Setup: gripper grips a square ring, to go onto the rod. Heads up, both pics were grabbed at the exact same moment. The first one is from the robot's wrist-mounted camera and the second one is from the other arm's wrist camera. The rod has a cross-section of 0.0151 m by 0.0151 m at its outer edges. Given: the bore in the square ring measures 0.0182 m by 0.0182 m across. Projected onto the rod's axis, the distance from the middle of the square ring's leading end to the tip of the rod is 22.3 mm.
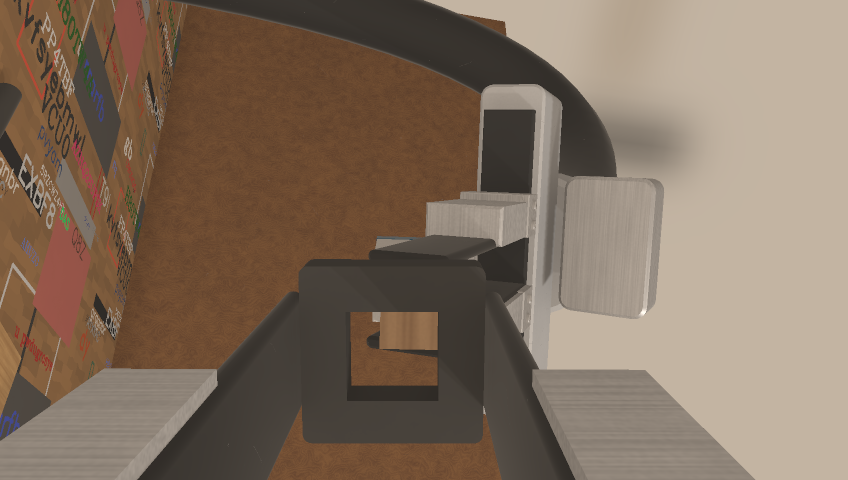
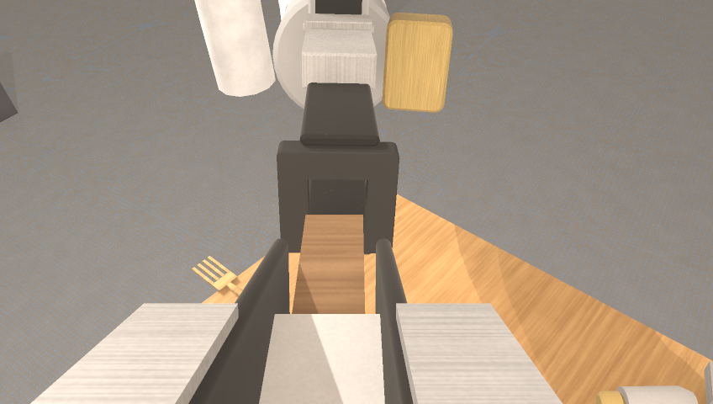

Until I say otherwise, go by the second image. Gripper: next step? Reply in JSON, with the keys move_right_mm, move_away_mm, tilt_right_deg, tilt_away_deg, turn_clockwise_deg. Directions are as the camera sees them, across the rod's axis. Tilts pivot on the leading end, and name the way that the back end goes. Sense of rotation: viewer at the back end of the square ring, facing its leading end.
{"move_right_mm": -0.3, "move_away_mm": -4.2, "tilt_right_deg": 2, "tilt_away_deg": -3, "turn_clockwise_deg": 2}

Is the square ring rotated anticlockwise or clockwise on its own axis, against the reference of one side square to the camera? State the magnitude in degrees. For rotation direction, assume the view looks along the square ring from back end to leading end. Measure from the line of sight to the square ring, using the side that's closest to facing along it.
1° anticlockwise
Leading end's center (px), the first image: (394, 344)
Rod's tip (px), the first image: (411, 319)
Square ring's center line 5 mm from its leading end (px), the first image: (393, 351)
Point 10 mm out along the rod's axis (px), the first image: (412, 329)
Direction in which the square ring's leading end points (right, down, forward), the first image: [0.00, -0.15, 0.99]
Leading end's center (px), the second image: (337, 205)
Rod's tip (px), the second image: (334, 237)
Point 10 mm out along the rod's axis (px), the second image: (336, 217)
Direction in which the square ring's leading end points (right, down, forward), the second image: [0.03, 0.51, -0.86]
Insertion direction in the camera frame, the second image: [0.00, 0.54, -0.84]
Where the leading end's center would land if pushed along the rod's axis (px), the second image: (335, 250)
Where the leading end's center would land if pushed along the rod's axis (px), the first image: (393, 319)

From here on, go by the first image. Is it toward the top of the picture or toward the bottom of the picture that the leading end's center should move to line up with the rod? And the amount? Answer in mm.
0.2 mm down
